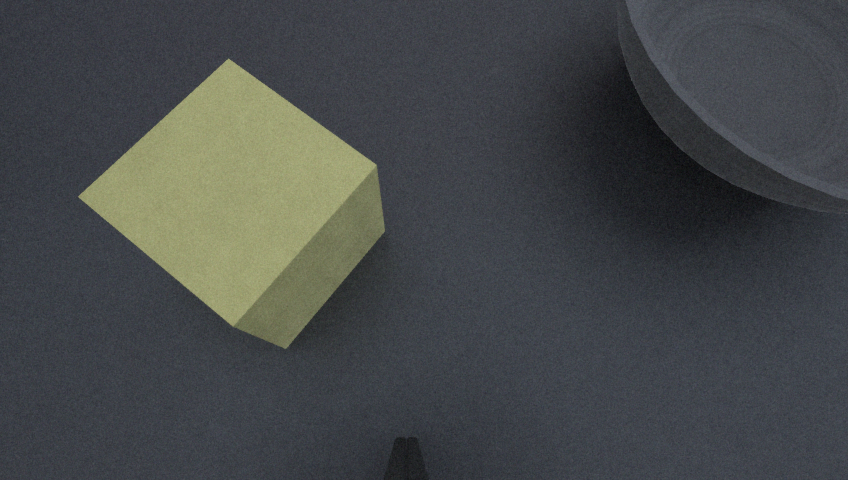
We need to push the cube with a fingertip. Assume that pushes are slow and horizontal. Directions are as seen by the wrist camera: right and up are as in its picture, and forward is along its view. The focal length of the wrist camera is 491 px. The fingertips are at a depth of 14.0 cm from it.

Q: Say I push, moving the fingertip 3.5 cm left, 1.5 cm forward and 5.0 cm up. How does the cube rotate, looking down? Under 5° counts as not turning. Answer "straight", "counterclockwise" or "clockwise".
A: straight
